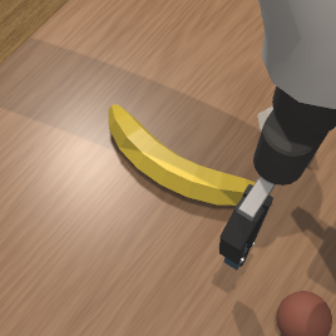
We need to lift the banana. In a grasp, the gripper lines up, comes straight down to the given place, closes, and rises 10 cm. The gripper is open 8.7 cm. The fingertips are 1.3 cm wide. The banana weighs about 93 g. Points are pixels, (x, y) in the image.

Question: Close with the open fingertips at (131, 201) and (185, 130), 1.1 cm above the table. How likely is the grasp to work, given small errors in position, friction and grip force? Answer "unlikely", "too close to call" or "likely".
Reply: likely
